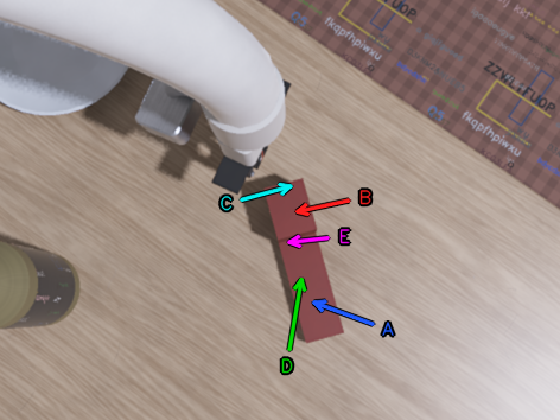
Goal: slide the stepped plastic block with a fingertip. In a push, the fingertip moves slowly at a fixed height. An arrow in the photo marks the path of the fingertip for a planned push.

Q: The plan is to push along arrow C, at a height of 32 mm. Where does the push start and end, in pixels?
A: From (241, 199) to (290, 186)

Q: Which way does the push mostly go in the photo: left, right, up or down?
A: right

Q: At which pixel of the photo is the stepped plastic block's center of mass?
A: (298, 242)

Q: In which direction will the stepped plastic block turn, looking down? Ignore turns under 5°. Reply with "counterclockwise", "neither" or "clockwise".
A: clockwise
